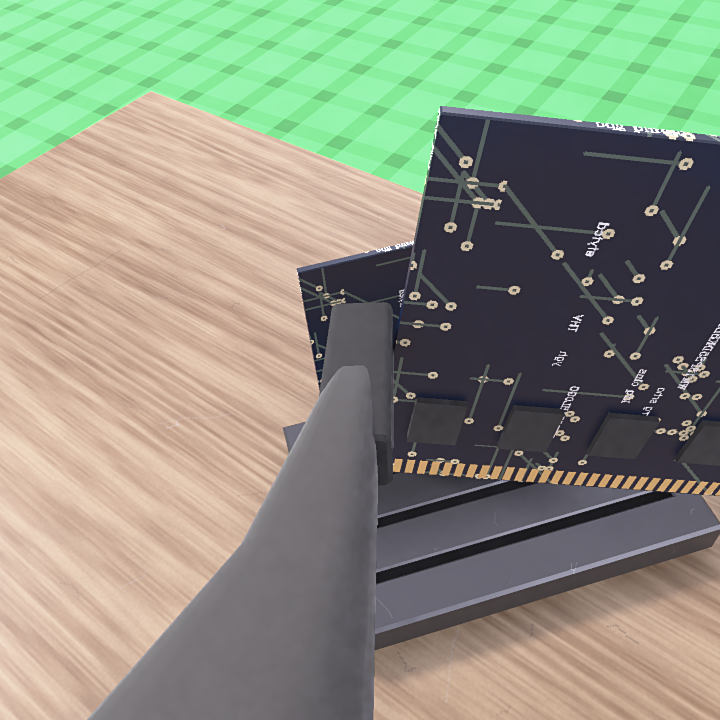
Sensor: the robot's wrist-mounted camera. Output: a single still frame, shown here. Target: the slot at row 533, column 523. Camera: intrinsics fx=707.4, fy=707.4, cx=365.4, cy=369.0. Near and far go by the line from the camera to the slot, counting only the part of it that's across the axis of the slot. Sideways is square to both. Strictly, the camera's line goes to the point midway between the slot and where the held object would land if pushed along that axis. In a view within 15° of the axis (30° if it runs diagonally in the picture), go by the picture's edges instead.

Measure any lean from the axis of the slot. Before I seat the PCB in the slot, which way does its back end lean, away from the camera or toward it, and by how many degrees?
Away from the camera, by 5 degrees.
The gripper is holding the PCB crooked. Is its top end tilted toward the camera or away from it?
away
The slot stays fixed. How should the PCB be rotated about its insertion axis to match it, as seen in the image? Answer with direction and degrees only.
counterclockwise 17 degrees
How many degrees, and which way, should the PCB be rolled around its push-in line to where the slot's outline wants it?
17° counterclockwise.
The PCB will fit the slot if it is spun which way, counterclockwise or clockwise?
counterclockwise
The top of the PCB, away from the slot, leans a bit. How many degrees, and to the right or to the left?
9° to the right
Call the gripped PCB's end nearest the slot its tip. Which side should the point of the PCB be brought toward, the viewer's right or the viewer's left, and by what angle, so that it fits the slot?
The viewer's right, 9°
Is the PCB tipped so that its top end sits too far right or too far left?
right
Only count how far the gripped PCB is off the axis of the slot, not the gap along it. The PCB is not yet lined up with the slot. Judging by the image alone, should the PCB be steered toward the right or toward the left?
Toward the left
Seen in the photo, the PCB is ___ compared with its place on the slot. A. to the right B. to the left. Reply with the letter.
A
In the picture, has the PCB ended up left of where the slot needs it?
No
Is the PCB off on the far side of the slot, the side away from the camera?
No
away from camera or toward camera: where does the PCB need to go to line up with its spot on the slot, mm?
away from camera, 9.7 mm
